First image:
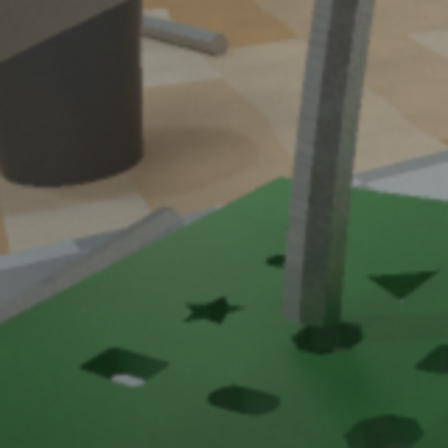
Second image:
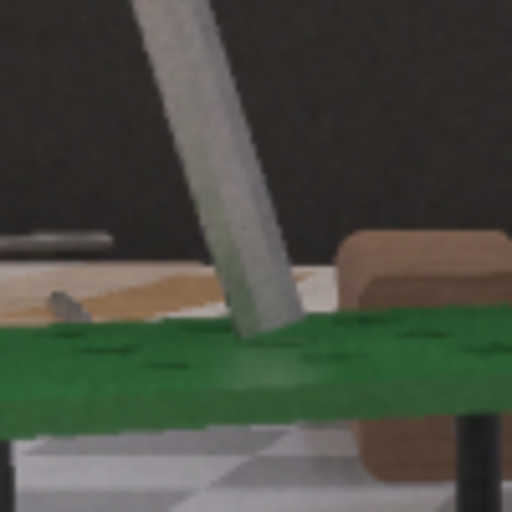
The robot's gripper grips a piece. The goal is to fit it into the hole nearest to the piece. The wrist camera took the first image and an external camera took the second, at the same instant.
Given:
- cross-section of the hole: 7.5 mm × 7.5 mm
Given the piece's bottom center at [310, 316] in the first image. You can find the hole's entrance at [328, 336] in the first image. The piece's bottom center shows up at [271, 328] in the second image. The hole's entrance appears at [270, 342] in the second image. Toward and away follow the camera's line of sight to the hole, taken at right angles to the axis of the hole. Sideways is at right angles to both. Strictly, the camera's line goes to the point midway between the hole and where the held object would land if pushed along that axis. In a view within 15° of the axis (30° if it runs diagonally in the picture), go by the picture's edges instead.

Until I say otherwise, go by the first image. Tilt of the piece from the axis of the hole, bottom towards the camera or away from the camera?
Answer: towards
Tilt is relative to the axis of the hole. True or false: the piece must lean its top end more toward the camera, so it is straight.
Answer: True
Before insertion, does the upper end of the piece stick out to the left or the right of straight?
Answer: right
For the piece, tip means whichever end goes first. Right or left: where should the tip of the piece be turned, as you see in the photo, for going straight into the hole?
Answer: right
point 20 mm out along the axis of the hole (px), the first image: [295, 157]
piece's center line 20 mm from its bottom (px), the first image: [326, 134]
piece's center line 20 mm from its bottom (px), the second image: [208, 125]
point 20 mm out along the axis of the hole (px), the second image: [268, 132]
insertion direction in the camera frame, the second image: [0.01, 1.00, 0.06]
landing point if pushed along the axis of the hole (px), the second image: [271, 345]
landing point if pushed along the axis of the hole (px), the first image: [313, 330]
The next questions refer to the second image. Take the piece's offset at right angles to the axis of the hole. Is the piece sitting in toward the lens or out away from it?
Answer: in
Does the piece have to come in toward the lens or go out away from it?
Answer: out
